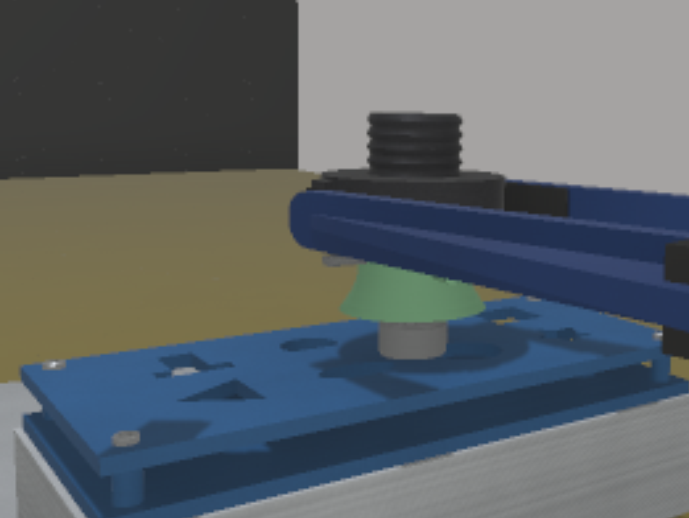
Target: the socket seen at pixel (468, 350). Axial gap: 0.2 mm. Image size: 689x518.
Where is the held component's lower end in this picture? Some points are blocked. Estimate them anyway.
(413, 351)
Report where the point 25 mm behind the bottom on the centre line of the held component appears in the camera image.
(414, 246)
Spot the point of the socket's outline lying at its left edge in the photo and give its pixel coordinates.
(433, 351)
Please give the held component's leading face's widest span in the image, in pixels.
64 px
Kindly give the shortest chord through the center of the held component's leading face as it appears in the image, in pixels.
16 px
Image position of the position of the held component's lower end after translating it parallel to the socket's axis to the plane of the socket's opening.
(413, 352)
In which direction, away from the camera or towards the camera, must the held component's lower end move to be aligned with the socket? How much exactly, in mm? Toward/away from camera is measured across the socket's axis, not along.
Hard to tell from this view: somewhere between 3.0 mm towards and 7.0 mm away. I'd look again from closer, or from another side.
